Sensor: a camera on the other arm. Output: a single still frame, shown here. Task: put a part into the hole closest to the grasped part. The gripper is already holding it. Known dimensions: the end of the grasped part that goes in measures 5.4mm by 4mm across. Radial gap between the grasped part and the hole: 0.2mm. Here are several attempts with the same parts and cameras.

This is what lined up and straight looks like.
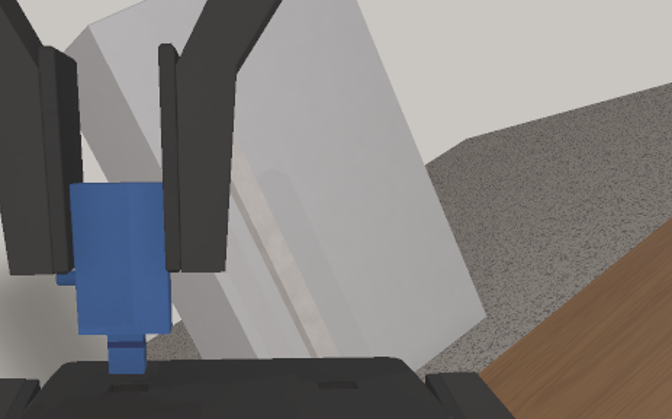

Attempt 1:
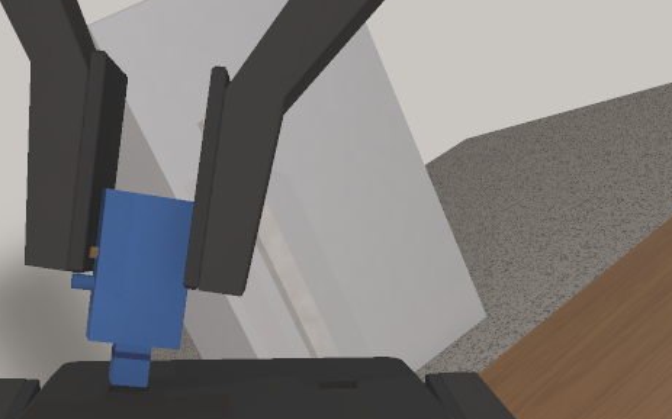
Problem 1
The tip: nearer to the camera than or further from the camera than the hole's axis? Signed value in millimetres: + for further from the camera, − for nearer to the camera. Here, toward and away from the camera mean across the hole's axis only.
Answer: -1.9
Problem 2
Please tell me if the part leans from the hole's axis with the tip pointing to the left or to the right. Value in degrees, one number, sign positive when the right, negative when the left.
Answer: -10
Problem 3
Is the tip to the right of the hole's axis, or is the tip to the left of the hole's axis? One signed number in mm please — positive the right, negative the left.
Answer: -0.3
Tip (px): (127, 383)
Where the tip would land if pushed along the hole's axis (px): (127, 390)
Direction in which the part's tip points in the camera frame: [-0.14, 0.98, 0.15]

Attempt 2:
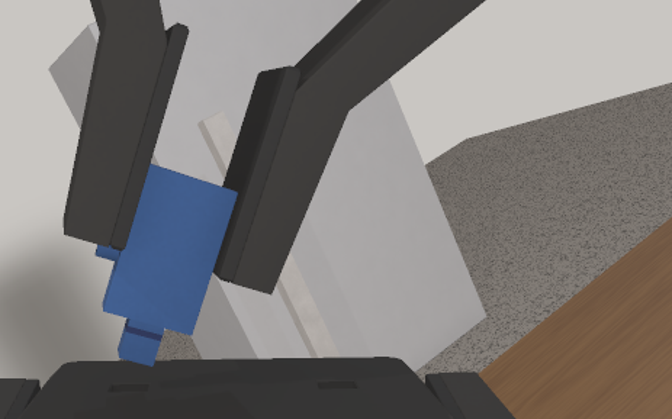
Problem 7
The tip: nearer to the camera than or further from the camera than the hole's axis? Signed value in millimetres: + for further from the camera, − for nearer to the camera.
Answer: -1.5
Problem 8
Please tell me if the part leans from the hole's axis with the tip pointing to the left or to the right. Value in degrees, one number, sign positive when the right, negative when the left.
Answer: -19
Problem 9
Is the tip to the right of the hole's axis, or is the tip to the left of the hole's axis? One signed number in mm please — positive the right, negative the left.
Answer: +1.0
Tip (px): (134, 358)
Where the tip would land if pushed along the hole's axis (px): (136, 389)
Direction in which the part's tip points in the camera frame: [-0.31, 0.93, 0.22]

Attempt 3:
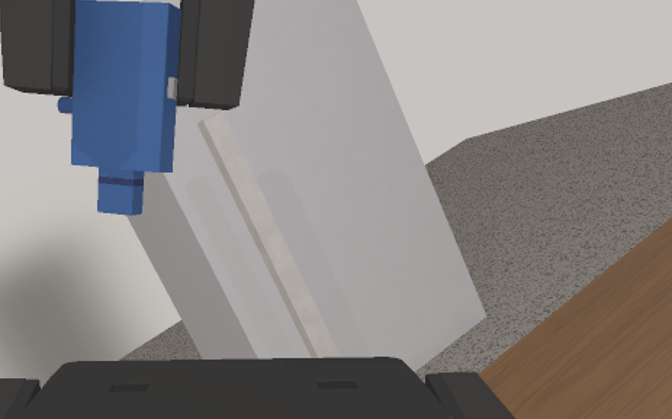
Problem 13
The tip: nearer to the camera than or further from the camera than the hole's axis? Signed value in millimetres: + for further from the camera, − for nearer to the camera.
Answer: 0.0
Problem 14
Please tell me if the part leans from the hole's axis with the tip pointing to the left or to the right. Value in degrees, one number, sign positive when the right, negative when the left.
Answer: -5
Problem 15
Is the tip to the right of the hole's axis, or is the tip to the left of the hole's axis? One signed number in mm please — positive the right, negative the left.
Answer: -0.1
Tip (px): (119, 213)
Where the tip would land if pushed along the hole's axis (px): (128, 387)
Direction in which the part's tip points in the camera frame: [-0.08, 0.96, 0.25]

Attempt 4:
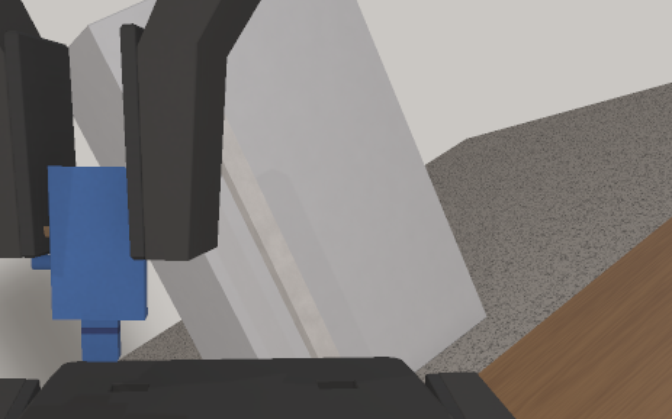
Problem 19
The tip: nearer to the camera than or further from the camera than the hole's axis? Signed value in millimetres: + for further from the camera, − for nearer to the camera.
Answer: -0.7
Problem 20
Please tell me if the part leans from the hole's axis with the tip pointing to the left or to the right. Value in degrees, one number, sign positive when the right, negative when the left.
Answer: -2
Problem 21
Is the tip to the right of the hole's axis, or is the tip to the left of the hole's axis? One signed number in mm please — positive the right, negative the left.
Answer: -4.0
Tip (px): (101, 358)
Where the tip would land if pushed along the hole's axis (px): (103, 389)
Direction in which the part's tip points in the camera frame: [-0.01, 0.98, 0.19]

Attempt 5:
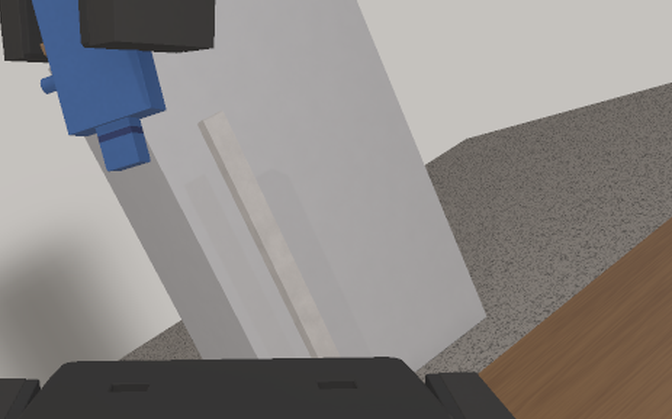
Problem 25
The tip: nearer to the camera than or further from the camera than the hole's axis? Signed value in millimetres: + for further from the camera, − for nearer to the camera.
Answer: +0.7
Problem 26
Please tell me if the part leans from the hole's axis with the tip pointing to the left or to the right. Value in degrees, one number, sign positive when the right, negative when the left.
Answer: +12
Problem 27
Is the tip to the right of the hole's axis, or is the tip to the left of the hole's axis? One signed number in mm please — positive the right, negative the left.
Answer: +1.5
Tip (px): (129, 166)
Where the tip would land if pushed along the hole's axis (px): (139, 385)
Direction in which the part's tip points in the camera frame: [0.25, 0.96, 0.14]

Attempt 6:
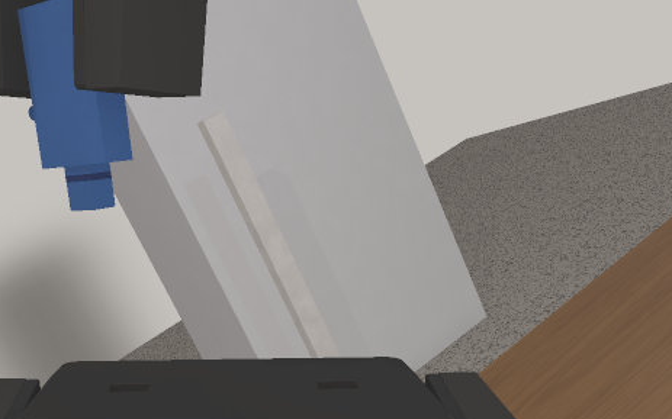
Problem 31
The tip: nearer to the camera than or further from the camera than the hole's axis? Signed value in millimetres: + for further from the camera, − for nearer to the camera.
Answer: +1.3
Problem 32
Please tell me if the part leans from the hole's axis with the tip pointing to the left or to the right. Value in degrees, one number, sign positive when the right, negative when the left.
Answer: +5
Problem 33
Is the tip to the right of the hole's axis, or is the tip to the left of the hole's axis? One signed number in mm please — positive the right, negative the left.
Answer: -4.0
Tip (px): (93, 208)
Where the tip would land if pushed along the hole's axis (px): (103, 386)
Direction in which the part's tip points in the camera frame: [0.10, 0.96, 0.25]

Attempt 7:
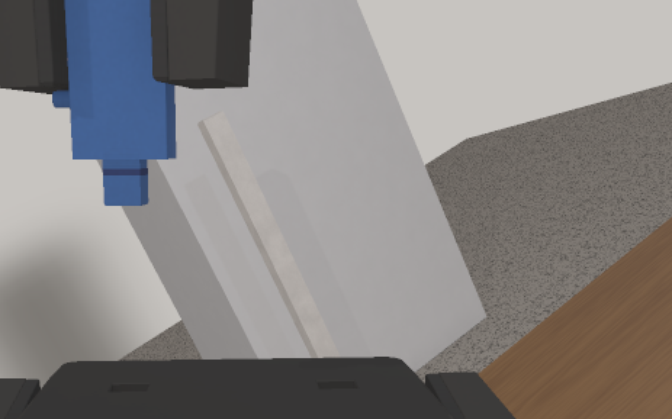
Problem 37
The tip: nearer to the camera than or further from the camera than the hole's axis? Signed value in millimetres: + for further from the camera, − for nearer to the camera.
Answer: -2.4
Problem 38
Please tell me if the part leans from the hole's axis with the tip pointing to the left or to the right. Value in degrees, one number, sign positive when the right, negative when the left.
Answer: -1
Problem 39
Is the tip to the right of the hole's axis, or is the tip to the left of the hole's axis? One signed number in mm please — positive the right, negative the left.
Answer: +0.9
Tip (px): (126, 204)
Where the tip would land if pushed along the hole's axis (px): (135, 391)
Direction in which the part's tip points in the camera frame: [0.00, 0.97, 0.25]
